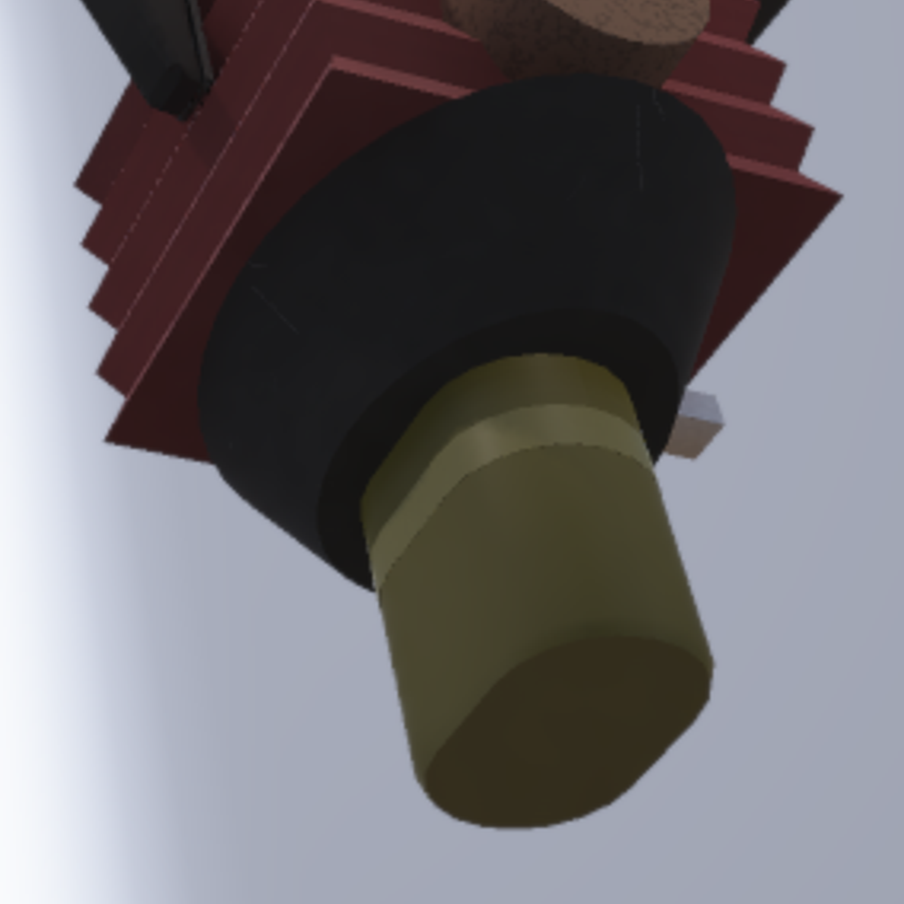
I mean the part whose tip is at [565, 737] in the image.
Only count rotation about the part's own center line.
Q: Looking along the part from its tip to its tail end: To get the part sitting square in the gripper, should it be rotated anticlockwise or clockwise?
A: Clockwise
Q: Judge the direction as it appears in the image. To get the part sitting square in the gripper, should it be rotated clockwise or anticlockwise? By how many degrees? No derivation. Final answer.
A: 6° clockwise
